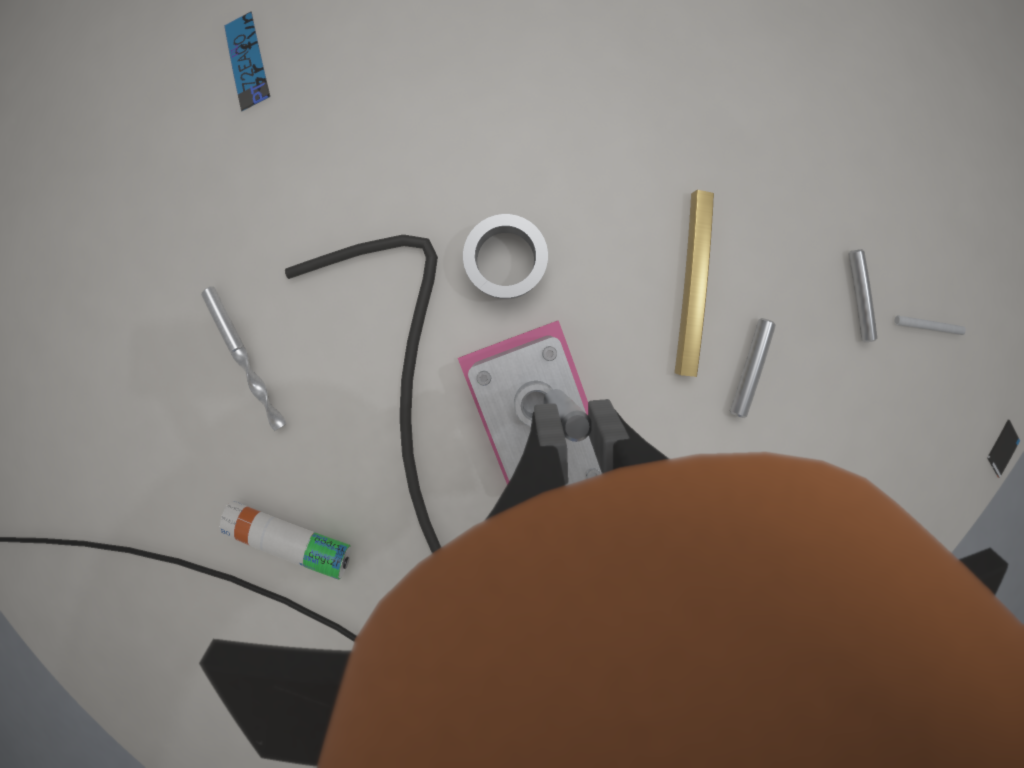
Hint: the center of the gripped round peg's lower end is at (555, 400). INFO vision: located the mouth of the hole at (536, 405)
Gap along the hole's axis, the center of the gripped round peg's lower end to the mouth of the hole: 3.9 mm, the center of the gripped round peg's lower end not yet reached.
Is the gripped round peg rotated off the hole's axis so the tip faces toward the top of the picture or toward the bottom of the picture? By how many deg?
0°
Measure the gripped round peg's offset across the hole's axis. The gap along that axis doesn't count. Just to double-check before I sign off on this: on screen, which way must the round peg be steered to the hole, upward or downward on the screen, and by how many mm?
Downward, 3 mm
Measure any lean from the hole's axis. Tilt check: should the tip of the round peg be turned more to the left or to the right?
right
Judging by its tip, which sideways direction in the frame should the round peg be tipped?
Right
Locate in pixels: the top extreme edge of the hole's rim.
(536, 392)
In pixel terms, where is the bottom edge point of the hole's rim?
(536, 419)
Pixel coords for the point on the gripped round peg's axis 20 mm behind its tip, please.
(563, 410)
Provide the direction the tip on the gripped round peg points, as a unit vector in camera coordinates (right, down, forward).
[-0.05, -0.12, 0.99]
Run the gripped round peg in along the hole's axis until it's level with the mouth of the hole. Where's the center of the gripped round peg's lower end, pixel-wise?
(554, 399)
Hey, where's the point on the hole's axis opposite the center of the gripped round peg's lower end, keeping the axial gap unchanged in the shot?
(537, 407)
